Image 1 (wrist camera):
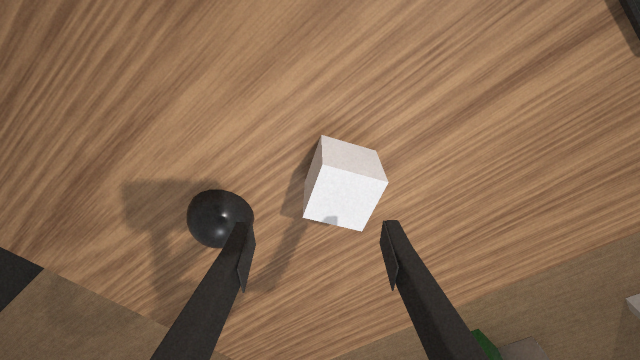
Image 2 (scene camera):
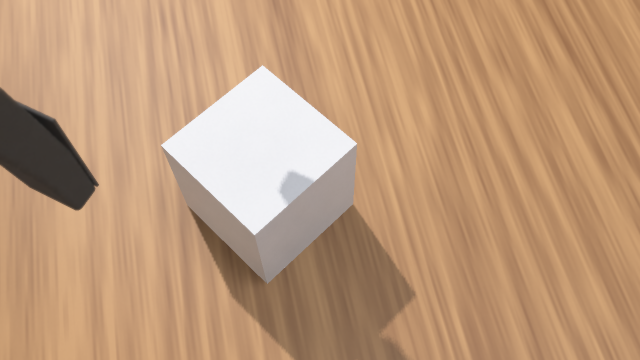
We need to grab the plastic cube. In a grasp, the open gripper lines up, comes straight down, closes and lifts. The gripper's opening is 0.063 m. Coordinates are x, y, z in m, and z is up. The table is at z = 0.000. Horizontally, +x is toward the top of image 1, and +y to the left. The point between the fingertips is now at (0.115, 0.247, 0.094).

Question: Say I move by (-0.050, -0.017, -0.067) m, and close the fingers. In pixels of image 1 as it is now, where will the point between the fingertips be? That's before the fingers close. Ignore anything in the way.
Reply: (338, 219)

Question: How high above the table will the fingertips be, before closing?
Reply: 0.027 m

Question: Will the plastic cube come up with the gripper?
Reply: No

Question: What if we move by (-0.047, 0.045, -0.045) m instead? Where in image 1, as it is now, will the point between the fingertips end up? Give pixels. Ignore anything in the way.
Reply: (255, 238)

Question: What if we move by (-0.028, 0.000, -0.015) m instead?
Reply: (317, 249)
